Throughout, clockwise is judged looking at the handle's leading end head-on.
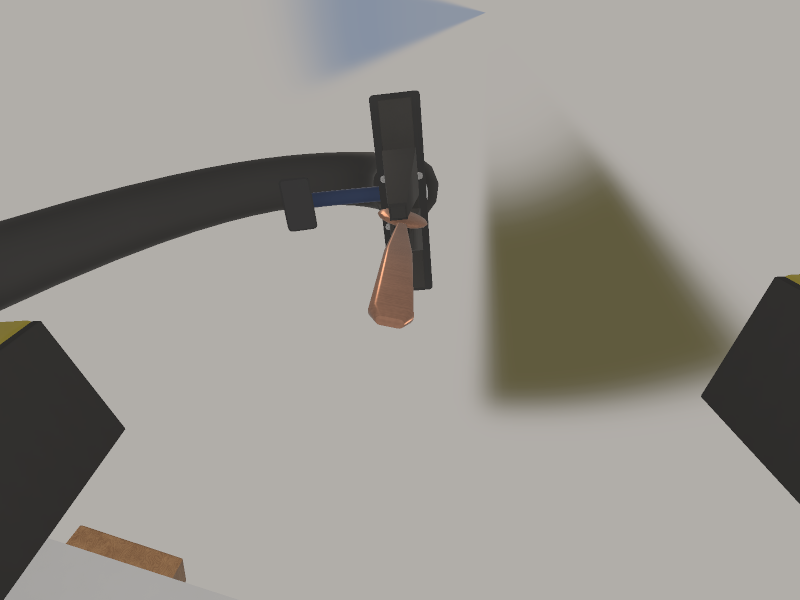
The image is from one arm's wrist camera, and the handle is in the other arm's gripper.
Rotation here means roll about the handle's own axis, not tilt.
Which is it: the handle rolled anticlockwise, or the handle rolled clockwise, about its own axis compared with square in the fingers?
clockwise
